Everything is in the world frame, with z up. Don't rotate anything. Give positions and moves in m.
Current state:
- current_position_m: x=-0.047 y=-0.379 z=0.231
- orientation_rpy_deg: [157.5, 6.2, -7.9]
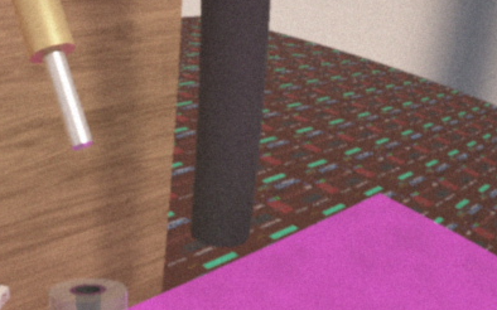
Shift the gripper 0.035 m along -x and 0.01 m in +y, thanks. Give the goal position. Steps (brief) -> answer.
Now at x=-0.047 y=-0.379 z=0.231
Move by x=-0.035 y=0.010 z=0.000
x: -0.047 - 0.035 = -0.082
y: -0.379 + 0.010 = -0.369
z: 0.231 + 0.000 = 0.231
Final answer: x=-0.082 y=-0.369 z=0.231
